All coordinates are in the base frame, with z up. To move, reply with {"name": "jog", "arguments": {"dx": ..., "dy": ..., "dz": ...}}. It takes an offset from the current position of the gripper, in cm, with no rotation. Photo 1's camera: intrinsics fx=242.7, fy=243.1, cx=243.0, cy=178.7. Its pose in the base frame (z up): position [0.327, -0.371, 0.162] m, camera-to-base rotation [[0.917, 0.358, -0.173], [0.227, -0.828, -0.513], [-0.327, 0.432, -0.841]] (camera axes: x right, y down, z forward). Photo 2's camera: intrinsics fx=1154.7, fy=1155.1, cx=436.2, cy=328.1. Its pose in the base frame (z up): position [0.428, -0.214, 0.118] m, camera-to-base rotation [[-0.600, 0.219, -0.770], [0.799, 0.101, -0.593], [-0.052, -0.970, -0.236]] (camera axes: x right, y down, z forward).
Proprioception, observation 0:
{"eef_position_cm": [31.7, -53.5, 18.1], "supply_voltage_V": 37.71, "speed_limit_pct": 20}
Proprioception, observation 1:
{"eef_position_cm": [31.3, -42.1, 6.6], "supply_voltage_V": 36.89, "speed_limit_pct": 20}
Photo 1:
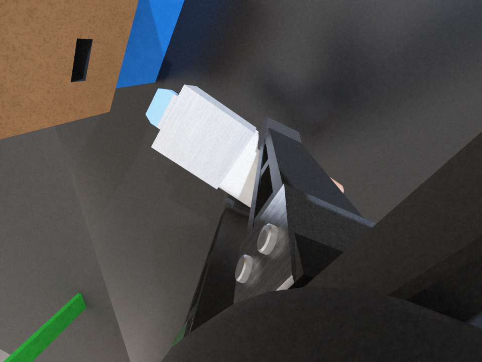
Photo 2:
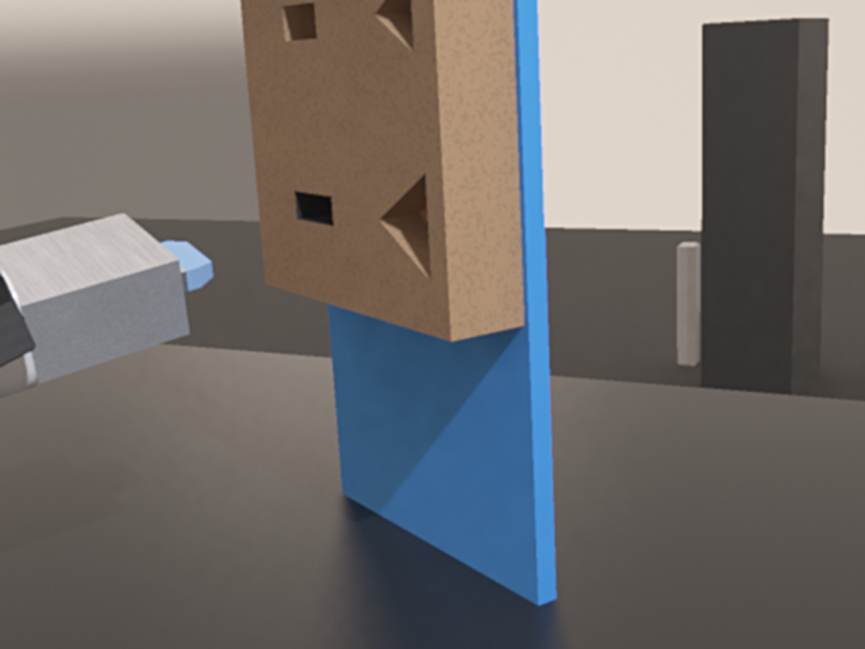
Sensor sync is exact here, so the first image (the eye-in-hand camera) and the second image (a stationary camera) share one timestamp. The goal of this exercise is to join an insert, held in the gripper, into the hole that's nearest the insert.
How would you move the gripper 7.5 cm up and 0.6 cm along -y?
{"name": "jog", "arguments": {"dx": 0.0, "dy": -0.6, "dz": 7.5}}
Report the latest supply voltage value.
36.89 V
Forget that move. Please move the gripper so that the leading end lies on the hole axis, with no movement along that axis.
{"name": "jog", "arguments": {"dx": 0.0, "dy": -0.1, "dz": 0.7}}
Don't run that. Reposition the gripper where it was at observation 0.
{"name": "jog", "arguments": {"dx": 0.4, "dy": -11.4, "dz": 11.5}}
